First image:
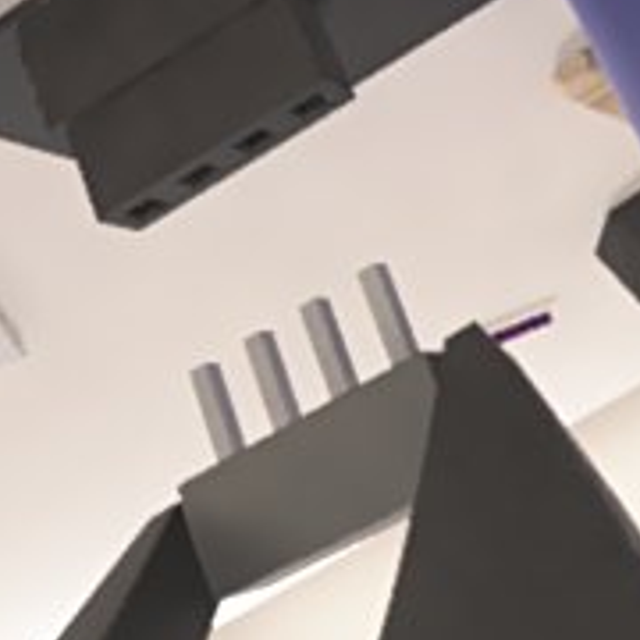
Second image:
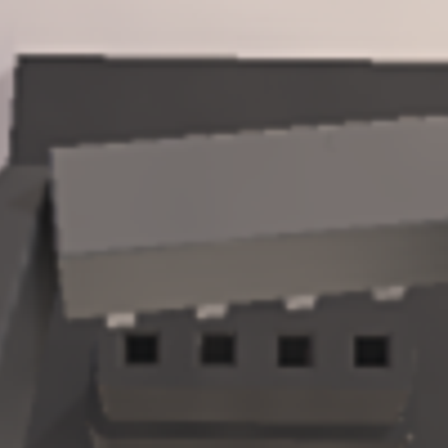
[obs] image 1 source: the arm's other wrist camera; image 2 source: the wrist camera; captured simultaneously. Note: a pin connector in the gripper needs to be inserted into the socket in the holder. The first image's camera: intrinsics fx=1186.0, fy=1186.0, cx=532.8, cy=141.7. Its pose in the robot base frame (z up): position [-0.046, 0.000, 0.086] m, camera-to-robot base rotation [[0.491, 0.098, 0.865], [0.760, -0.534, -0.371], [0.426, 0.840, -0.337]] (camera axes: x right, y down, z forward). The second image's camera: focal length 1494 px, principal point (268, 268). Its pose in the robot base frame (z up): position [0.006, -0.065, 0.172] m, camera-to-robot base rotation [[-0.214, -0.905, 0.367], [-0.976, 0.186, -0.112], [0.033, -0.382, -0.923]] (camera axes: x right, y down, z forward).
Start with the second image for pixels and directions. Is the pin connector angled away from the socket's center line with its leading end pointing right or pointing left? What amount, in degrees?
Left, 2 degrees
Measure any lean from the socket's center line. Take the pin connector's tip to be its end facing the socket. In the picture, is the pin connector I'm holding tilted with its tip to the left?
Yes
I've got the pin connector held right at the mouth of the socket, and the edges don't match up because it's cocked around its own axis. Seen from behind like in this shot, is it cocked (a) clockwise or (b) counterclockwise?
b
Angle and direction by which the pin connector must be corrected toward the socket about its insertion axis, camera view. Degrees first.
8° clockwise
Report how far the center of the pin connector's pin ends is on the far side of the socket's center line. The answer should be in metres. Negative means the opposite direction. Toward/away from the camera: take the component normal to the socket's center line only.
-0.003
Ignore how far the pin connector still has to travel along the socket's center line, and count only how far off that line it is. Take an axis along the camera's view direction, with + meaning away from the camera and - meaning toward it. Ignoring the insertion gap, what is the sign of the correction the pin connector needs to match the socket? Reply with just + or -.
+
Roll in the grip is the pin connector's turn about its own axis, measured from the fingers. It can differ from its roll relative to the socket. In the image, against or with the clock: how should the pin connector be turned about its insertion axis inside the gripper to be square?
with the clock
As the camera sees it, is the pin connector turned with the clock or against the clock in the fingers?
against
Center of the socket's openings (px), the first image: (227, 159)
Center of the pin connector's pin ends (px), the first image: (285, 319)
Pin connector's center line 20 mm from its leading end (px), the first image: (348, 497)
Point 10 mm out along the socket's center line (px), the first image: (257, 233)
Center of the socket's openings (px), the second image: (255, 349)
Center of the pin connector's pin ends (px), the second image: (253, 299)
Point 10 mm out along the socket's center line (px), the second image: (258, 314)
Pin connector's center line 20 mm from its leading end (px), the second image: (270, 205)
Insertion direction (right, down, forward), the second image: [-0.03, 0.38, 0.92]
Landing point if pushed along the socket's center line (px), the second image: (249, 375)
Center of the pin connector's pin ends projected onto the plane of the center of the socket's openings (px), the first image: (218, 151)
